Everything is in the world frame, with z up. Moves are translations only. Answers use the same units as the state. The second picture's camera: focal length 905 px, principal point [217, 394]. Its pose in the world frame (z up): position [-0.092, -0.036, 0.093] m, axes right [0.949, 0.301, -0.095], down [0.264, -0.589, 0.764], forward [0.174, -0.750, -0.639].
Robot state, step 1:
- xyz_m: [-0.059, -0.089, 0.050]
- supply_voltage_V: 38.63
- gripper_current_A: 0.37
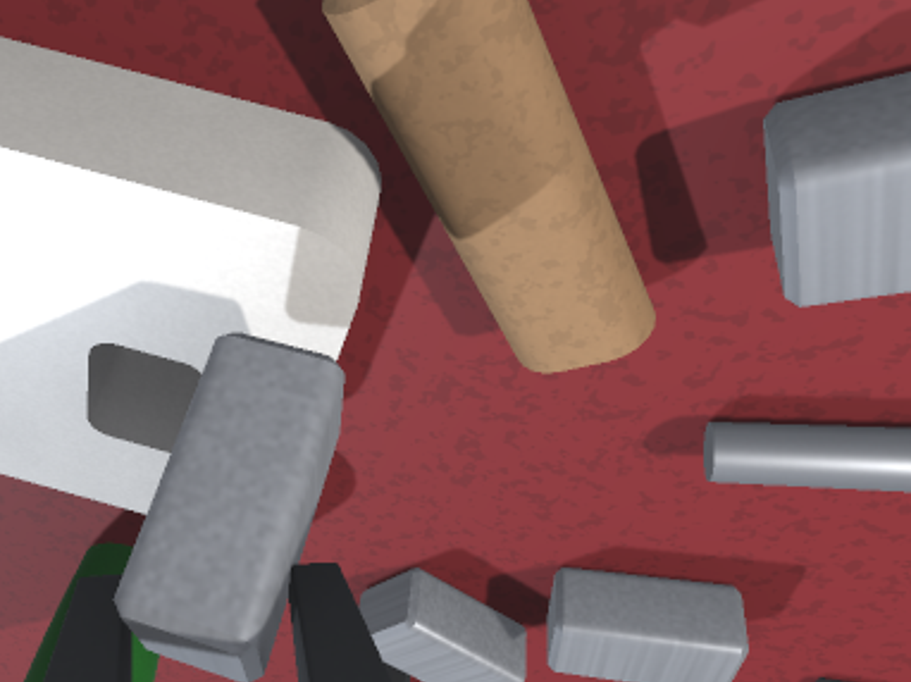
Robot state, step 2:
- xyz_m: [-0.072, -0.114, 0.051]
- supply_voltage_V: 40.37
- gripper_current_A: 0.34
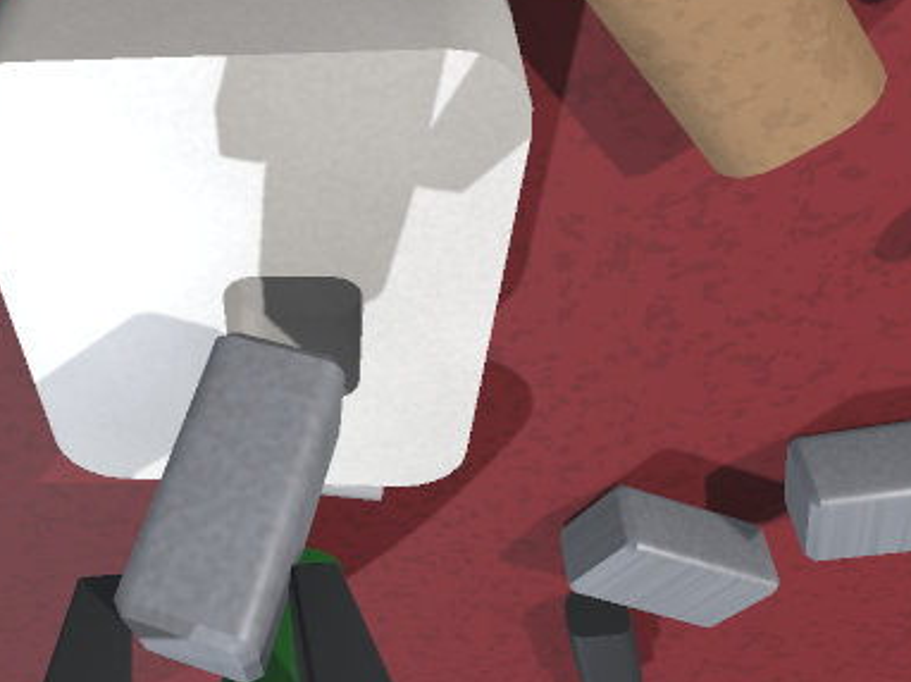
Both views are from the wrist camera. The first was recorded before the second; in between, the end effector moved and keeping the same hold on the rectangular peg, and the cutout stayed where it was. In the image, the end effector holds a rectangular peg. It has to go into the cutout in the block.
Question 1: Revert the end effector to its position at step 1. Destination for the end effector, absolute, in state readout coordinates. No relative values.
[-0.059, -0.089, 0.050]
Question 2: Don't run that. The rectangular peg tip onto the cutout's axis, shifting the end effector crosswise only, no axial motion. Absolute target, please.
[-0.069, -0.120, 0.051]
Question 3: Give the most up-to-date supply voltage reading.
40.37 V
